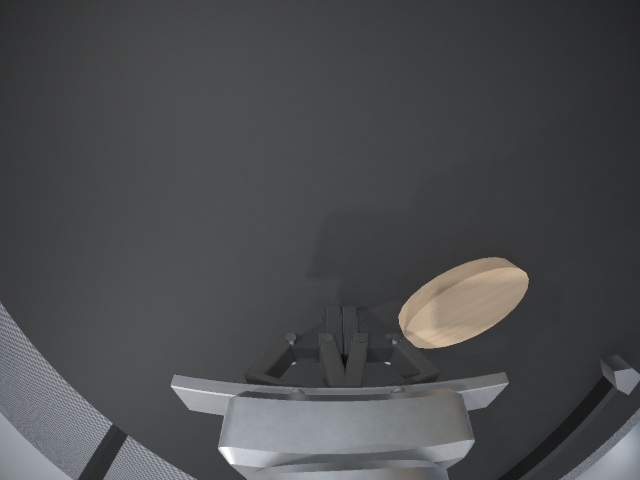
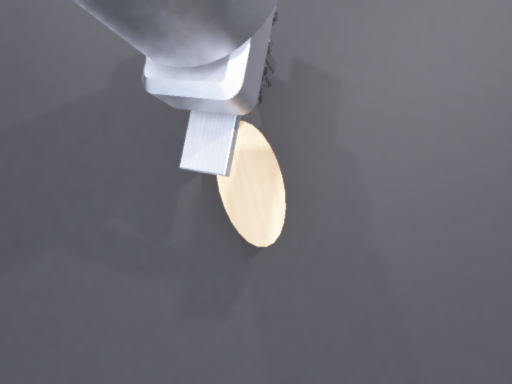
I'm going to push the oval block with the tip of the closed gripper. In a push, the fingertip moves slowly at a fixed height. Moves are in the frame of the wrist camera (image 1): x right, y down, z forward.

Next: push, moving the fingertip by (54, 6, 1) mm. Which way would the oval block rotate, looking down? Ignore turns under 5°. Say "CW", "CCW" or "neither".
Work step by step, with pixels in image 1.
The push goes from (340, 315) to (444, 322).
In image 1, it goes mostly right.
The center of mass is at (465, 302).
The push's line passes below the center of mass.
Pushing right, below the center of mass, turns it counterclockwise.
Answer: CCW

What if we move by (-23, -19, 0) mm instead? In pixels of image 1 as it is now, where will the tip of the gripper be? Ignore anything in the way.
(292, 277)

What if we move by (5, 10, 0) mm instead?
(351, 334)

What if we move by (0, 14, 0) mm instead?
(340, 342)
